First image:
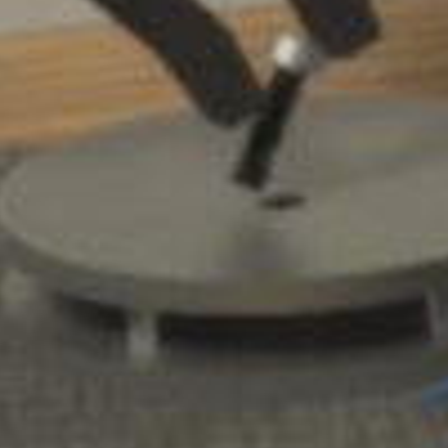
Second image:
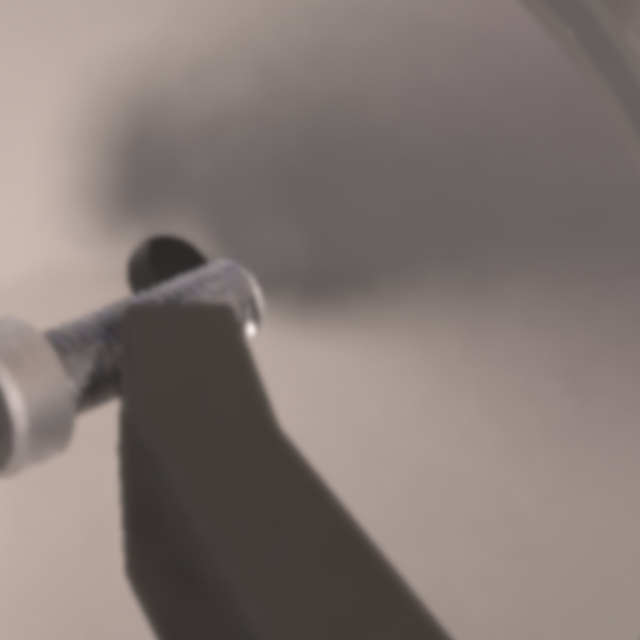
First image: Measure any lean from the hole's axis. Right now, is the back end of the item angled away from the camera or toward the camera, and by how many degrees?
Away from the camera, 14 degrees

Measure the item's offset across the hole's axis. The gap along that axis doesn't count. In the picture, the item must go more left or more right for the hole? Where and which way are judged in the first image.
More right

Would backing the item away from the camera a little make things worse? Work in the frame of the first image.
No

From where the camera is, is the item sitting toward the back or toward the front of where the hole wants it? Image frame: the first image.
front

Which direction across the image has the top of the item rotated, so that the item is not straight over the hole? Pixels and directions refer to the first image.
Right

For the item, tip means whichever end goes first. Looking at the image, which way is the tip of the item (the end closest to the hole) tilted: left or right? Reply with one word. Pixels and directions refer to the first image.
left

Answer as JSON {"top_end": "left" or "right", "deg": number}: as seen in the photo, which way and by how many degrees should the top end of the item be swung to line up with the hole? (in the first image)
{"top_end": "left", "deg": 25}
